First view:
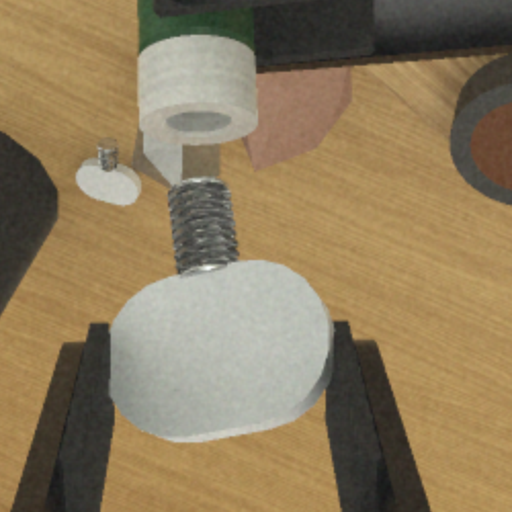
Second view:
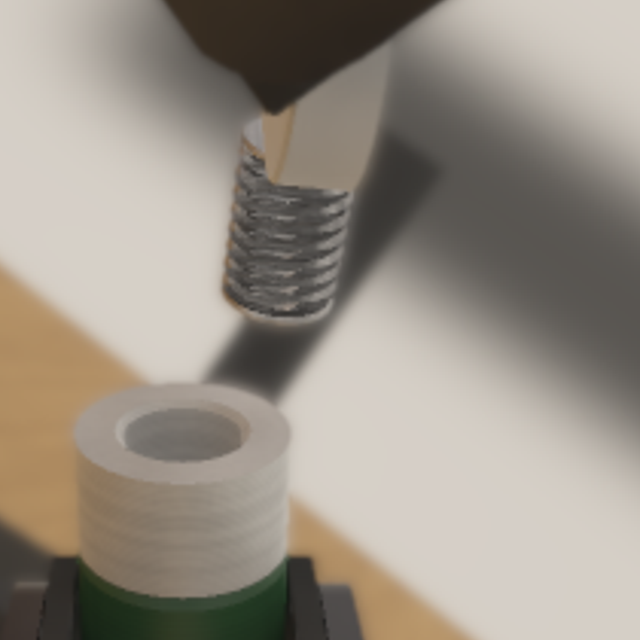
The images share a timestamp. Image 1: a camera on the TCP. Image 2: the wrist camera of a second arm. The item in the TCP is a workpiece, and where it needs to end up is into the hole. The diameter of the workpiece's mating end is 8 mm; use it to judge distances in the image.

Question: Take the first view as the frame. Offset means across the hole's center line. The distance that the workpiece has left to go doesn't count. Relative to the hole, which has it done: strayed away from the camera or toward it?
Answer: toward
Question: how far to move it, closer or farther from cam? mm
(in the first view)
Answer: farther, 6.5 mm
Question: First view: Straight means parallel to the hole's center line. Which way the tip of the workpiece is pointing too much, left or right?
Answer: It points too much to the left.
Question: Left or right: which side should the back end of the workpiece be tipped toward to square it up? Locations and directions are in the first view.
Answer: Left
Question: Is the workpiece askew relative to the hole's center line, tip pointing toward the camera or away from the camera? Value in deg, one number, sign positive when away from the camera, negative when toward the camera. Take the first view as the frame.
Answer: 7.6
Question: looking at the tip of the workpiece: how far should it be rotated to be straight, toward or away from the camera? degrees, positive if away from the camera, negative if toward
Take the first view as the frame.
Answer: -7.6°
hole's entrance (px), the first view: [198, 124]
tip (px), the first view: [198, 189]
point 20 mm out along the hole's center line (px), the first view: [203, 273]
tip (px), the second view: [276, 297]
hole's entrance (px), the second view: [182, 429]
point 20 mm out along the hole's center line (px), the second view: [182, 159]
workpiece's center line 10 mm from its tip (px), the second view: [297, 161]
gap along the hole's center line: 10.9 mm
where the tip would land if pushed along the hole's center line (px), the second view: [271, 440]
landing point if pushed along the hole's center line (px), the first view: [196, 106]
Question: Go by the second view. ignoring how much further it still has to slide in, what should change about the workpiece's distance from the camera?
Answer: make it farther
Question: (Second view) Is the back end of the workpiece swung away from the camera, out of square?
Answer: No
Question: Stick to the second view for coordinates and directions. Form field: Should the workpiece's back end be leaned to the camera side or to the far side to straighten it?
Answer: The back end should be leaned 7.0° to the far side.
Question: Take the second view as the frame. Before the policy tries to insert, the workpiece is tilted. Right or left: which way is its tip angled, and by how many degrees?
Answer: Left, 5.9 degrees
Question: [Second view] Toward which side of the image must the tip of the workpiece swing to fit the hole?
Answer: Right
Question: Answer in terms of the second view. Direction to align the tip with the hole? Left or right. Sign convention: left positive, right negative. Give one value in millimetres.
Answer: 6.3
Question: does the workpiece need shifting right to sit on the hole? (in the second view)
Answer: no
